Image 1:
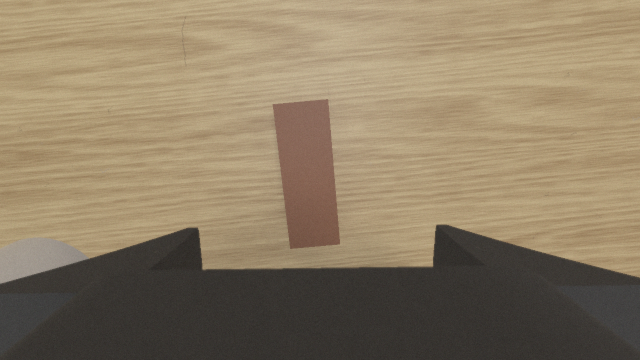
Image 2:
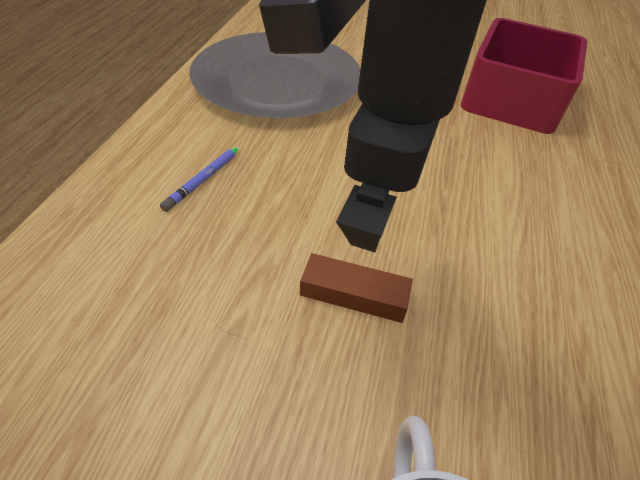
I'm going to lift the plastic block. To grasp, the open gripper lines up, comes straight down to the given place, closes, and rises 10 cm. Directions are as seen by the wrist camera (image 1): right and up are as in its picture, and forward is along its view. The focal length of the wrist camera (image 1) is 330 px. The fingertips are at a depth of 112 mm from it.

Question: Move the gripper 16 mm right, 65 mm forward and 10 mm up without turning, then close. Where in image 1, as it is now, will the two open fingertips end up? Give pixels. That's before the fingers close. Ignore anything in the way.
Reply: [273, 204] and [421, 202]

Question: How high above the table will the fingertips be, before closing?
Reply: 35 mm

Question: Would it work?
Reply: No

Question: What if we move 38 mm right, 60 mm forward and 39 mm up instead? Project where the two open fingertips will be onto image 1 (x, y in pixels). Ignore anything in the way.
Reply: [315, 150] and [467, 148]

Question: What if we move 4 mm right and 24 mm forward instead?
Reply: [231, 236] and [424, 234]
